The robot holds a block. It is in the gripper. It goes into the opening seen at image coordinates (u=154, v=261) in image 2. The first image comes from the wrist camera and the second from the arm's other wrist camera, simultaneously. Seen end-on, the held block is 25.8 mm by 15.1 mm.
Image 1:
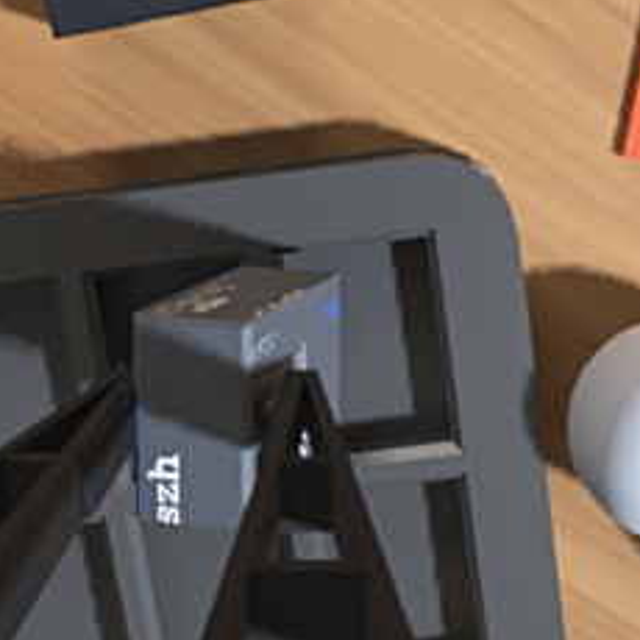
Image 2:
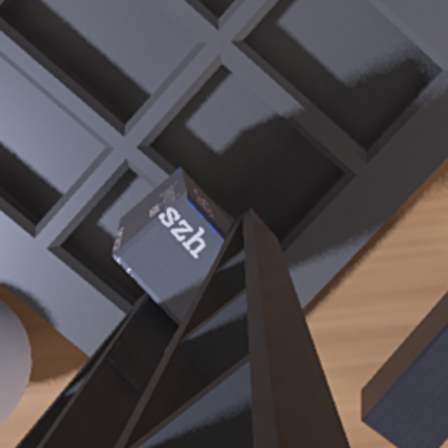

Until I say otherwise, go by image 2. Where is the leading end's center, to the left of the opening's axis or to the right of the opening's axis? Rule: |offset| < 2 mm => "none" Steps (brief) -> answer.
Leading end at (194, 239), opening at (154, 261)
Gap along the axis ≈ 4.3 mm
Pushed straight in, it lands at (198, 233)
Its miss has a component of 44.9 px to the right
Scale that way ≈ 4.91 px/mm
Offset = 44.9 / 4.91 = 9.1 mm
Final answer: right
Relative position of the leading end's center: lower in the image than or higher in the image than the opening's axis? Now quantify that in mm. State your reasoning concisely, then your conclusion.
Leading end at (194, 239), opening at (154, 261)
Gap along the axis ≈ 4.3 mm
Pushed straight in, it lands at (198, 233)
Its miss has a component of 28.4 px toward the top of the picture
Scale that way ≈ 4.7 px/mm
Offset = 28.4 / 4.7 = 6.0 mm
Final answer: 6.0 mm higher
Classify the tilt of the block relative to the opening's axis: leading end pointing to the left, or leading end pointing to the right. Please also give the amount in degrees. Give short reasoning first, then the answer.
Leading end at (194, 239)
30 mm back along its center line: (202, 274)
If it were straight, that would be at (162, 295)
The difference has a component of 40.3 px to the right
At about 6.05 px/mm, that's 40.3 / 6.05 = 6.7 mm
Its back end leans asin(6.7 / 30) = 13° that way, so its leading end points to the left
Final answer: 13° left
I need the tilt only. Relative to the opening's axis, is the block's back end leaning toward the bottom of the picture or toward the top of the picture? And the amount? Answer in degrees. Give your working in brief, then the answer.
Leading end at (194, 239)
30 mm back along its center line: (202, 274)
If it were straight, that would be at (162, 295)
The difference has a component of 18.9 px toward the top of the picture
At about 5.75 px/mm, that's 18.9 / 5.75 = 3.3 mm
Its back end leans asin(3.3 / 30) = 6° that way, so its leading end points toward the bottom of the picture
Final answer: 6° up
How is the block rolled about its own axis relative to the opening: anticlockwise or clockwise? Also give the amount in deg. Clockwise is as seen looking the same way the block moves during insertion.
8° clockwise
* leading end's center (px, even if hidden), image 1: (292, 353)
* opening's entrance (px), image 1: (366, 352)
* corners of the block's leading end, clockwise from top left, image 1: (249, 271), (336, 276), (335, 436), (250, 427)
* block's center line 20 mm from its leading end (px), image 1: (240, 389)
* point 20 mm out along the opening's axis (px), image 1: (360, 397)
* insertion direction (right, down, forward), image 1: [0.00, -0.19, 0.98]
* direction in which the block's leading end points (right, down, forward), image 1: [0.24, -0.13, 0.96]
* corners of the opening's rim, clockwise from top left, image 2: (127, 168), (251, 275), (181, 350), (56, 248)
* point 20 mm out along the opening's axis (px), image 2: (130, 297)
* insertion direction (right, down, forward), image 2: [0.00, -0.19, 0.98]
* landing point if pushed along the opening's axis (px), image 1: (295, 345)
